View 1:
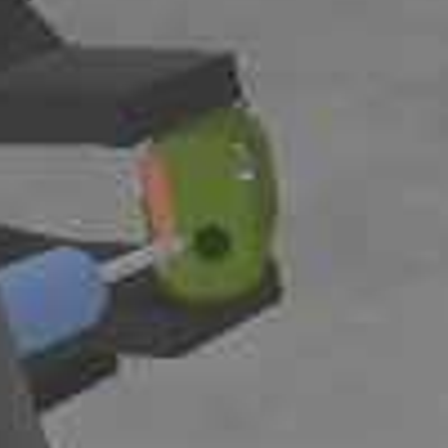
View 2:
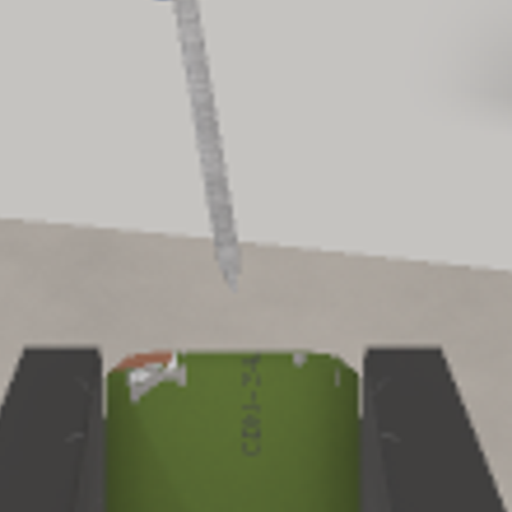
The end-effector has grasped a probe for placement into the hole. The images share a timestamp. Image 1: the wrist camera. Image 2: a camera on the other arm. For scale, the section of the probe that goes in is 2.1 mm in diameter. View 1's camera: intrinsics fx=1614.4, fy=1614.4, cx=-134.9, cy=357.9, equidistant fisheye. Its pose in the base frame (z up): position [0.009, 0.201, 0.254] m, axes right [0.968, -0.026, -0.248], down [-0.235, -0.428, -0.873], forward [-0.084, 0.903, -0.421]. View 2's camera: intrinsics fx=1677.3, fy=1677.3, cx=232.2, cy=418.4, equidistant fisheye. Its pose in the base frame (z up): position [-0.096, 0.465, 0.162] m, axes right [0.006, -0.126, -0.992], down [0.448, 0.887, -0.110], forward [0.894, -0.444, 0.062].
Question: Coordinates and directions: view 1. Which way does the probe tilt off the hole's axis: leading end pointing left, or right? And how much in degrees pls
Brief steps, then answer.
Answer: Leading end at (186, 240)
30 mm back along its center line: (68, 288)
If it were straight, that would be at (151, 325)
The difference has a component of 91.3 px left
At about 9.07 px/mm, that's 91.3 / 9.07 = 10.1 mm
Its back end leans asin(10.1 / 30) = 20° that way, so its leading end points right
So: right, 20 degrees

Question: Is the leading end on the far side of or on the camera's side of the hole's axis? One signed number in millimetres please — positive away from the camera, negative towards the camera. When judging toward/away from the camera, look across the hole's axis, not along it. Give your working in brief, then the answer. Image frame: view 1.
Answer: View 1: leading end at (186, 240), hole at (211, 245)
View 2: leading end at (234, 293), hole at (267, 365)
Let g be the gap along the axis, d the offset away from view 1's camera, and s the offset to the right in view 1
s ≈ -3.3 mm
In view 1 it looks 0.6 mm out along the axis: 0.33 g + 0.94 d + 0.02 s = 0.6
In view 2 it looks 6.5 mm out along the axis: 0.98 g + 0.09 d - 0.15 s = 6.5
Solving: g = 6.3 mm, d = -1.5 mm
So: -1.5
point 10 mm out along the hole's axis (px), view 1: (203, 270)
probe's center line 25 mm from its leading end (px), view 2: (188, 21)
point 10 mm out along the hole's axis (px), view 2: (267, 259)
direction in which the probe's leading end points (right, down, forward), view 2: [0.16, 0.97, 0.15]
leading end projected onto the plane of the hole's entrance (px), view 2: (234, 361)
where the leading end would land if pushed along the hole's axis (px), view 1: (192, 225)

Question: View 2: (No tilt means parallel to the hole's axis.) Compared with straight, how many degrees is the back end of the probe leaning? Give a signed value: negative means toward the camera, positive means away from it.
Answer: -17°

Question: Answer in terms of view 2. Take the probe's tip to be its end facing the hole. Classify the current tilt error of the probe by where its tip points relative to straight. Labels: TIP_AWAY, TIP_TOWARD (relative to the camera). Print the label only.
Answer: TIP_AWAY
